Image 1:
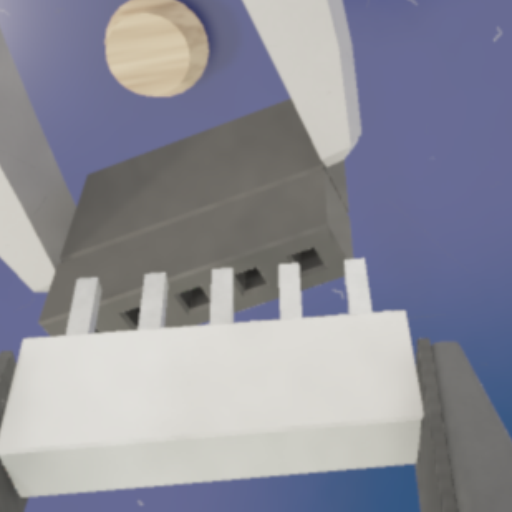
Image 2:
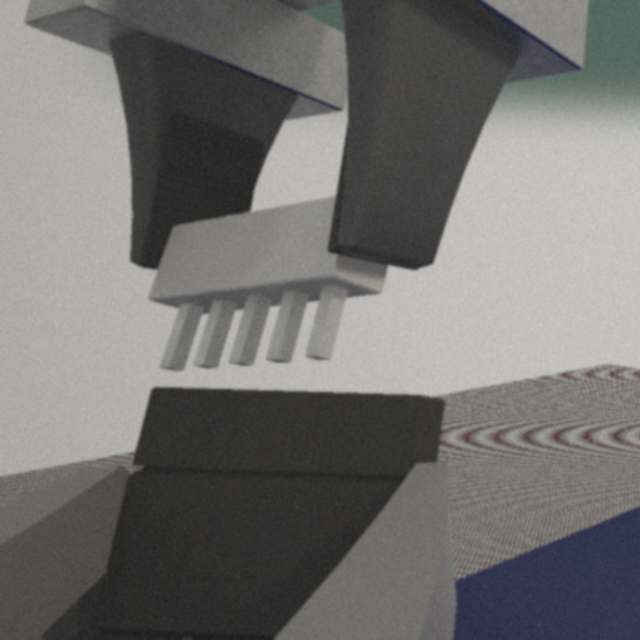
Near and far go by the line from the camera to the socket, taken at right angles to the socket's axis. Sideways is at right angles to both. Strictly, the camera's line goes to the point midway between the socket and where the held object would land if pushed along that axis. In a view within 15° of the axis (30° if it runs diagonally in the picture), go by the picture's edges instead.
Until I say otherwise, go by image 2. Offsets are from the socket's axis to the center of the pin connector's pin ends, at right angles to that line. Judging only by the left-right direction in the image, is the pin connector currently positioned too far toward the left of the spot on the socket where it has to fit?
Yes
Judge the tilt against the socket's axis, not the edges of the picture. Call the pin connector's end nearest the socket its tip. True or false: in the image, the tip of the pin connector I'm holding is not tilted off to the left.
False
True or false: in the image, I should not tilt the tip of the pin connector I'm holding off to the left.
True
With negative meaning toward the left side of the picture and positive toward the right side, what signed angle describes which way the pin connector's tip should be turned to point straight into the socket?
+3°
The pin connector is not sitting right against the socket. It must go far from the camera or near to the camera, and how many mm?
Far from the camera, by 1 mm.
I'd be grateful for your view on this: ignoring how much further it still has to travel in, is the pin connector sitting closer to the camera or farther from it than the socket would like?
closer
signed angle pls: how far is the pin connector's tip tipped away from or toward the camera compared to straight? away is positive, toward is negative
-5°
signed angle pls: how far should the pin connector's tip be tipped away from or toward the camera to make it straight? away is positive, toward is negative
+5°
